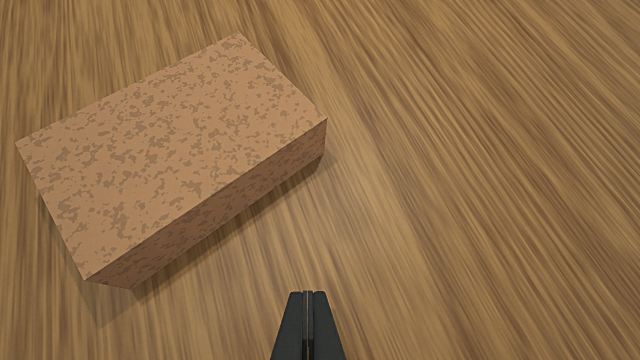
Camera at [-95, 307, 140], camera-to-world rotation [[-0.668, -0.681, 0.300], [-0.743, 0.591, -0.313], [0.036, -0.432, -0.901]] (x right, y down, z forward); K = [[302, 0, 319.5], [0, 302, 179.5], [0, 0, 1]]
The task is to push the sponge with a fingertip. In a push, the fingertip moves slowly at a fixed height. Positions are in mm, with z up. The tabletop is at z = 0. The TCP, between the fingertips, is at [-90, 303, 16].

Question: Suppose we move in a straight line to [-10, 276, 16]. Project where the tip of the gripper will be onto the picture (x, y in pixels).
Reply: [241, 134]

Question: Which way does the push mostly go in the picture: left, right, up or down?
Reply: up

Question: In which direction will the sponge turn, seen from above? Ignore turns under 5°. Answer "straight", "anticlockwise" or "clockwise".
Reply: anticlockwise

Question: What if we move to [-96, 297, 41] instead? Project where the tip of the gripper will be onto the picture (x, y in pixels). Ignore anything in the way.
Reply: [333, 302]

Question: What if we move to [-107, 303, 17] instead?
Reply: [338, 342]

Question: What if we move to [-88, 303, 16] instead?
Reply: [304, 300]
